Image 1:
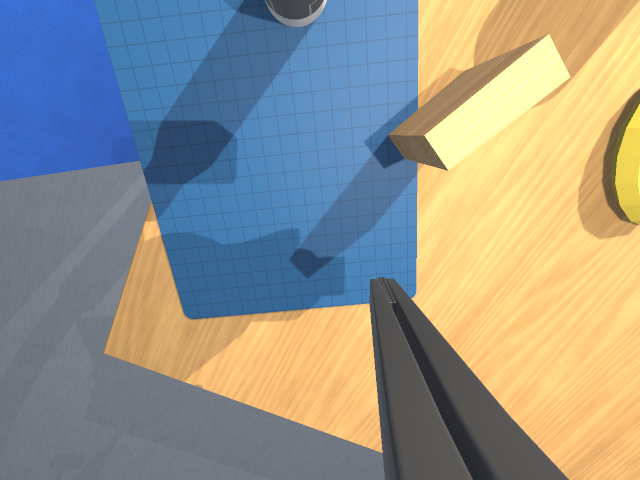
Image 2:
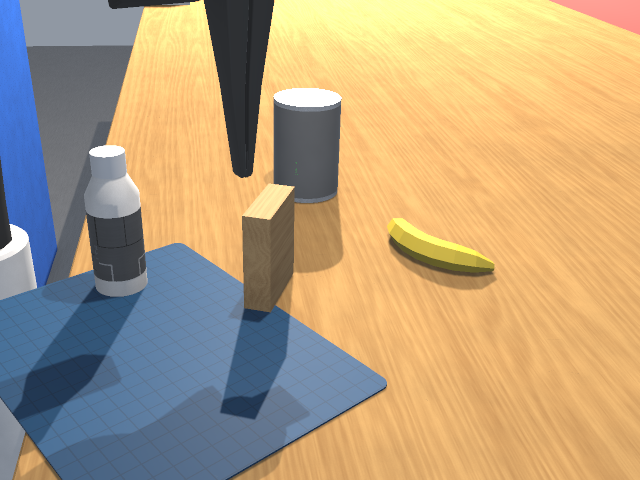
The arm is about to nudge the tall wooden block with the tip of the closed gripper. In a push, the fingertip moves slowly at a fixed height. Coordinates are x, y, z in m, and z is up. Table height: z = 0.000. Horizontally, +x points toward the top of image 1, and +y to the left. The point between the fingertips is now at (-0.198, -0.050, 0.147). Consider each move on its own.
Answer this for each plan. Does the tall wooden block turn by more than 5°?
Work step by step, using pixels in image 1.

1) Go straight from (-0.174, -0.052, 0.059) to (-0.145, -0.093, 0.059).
Center of mass: (457, 112)
Path: (359, 189) to (429, 140)
Looking along the push, its line passes 0.001 m right of the center of mass.
That leaves almost no lever to turn it.
Answer: No

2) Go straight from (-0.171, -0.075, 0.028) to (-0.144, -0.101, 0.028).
Center of mass: (457, 112)
Path: (386, 177) to (425, 138)
Looking along the push, its line passes 0.001 m right of the center of mass.
That leaves almost no lever to turn it.
Answer: No
